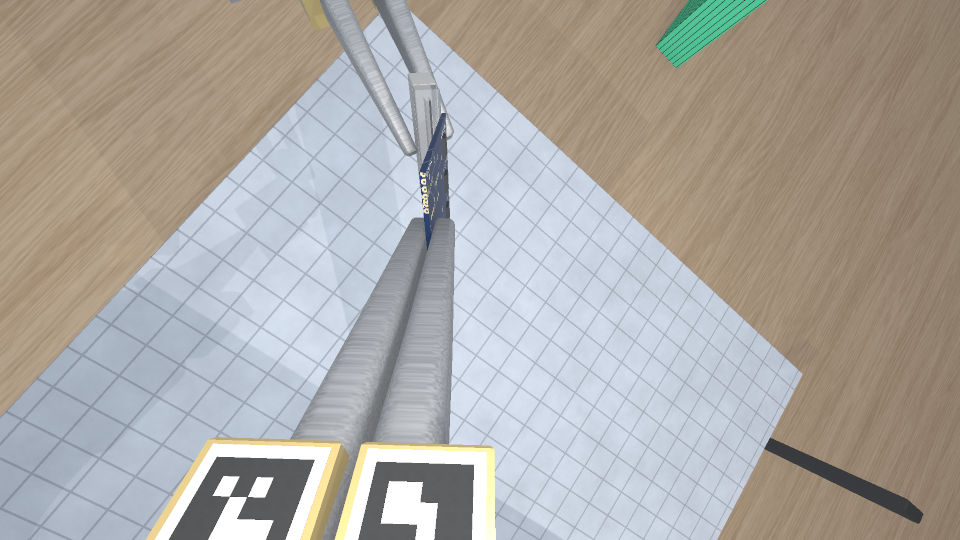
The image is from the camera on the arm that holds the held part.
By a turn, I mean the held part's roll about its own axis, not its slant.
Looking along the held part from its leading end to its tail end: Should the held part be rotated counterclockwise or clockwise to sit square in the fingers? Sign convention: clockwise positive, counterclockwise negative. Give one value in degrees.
0
